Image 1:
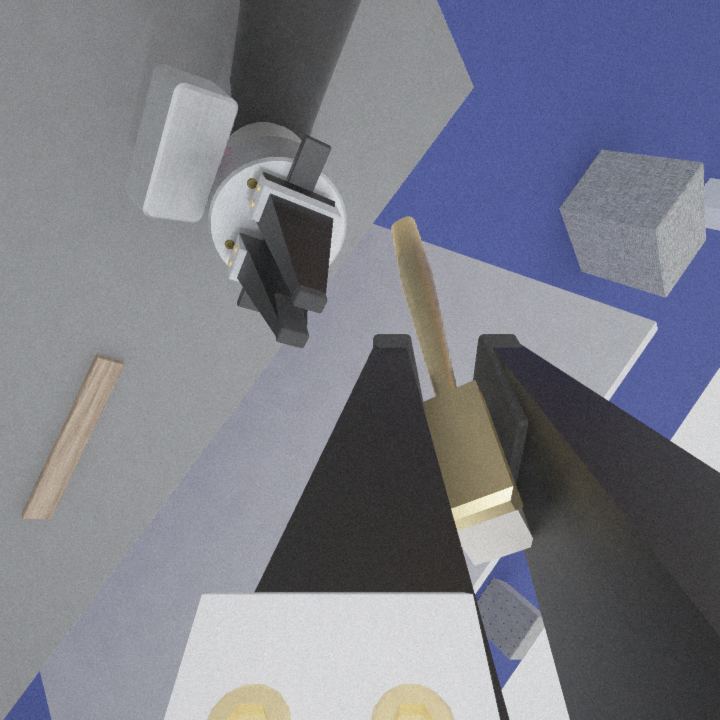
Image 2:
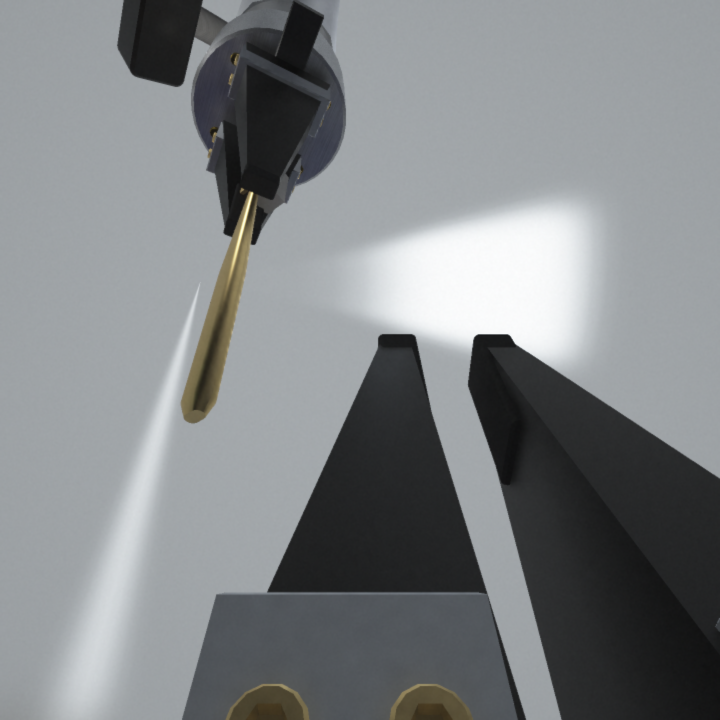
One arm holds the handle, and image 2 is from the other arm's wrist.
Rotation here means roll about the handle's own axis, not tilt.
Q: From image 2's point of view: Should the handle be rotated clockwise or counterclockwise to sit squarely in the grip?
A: counterclockwise
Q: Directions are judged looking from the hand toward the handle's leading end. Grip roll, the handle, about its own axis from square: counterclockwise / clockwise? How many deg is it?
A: counterclockwise, 28°
